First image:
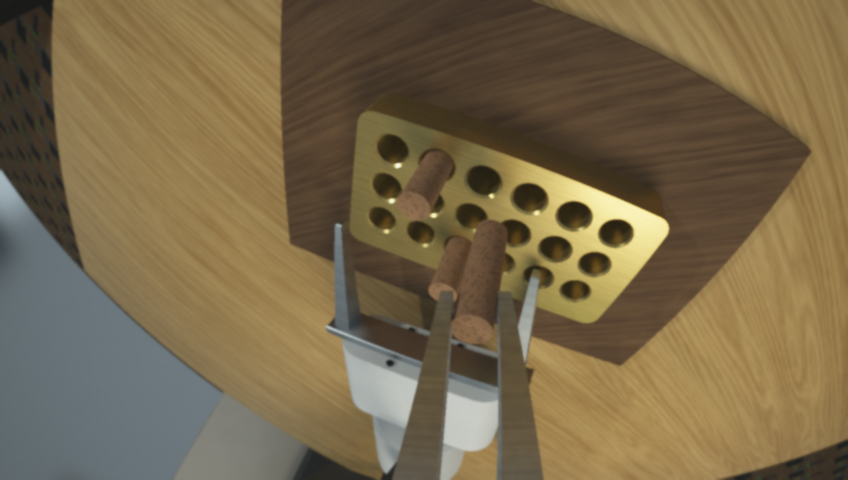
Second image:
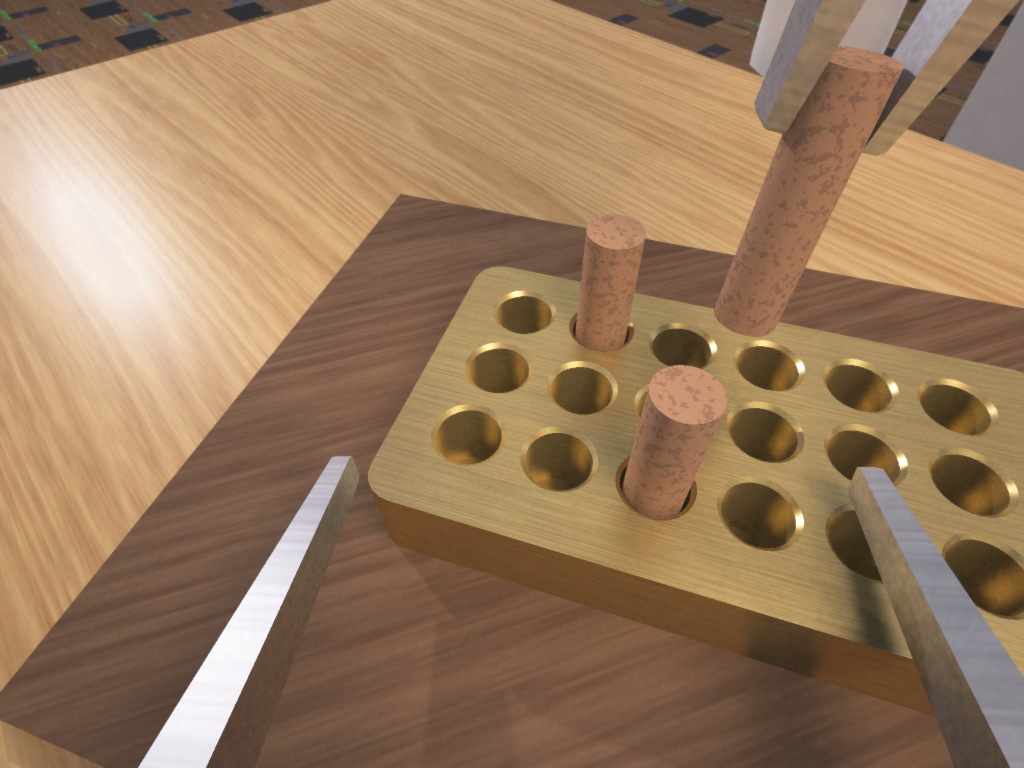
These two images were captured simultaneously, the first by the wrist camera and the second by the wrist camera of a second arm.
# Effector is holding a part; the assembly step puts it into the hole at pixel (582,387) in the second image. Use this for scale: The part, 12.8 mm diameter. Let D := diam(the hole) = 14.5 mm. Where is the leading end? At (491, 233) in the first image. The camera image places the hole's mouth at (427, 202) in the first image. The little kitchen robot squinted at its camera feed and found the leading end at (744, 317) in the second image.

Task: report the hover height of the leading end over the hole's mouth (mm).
20 mm

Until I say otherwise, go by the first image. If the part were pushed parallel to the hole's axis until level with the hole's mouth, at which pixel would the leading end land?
(499, 204)

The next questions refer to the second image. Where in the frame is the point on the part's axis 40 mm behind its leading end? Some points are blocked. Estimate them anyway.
(829, 123)

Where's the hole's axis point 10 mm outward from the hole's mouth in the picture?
(586, 358)

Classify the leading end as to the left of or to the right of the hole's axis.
Right

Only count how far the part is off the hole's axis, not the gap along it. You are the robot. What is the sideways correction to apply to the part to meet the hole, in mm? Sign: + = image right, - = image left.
-30 mm

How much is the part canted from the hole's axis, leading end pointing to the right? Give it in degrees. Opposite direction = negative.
-2

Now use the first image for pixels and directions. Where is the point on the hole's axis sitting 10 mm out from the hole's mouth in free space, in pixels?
(420, 215)

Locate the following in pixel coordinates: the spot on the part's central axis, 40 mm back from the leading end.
(476, 306)

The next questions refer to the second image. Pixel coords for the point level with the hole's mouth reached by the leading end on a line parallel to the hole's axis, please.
(720, 377)

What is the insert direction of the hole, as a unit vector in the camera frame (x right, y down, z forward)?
[0.01, 0.64, 0.76]

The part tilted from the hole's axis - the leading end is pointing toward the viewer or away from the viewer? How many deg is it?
Toward, 6 degrees

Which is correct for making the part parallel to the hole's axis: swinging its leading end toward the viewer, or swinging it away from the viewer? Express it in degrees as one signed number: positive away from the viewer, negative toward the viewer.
6

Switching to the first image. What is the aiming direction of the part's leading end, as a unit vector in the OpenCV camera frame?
[0.25, -0.58, 0.78]

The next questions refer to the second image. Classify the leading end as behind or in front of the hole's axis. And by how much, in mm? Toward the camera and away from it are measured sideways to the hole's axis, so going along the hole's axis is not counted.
Behind, 14 mm

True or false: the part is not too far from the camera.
False

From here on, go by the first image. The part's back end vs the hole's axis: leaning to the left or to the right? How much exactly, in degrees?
Right, 2 degrees

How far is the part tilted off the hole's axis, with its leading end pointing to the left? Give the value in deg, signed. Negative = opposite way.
2
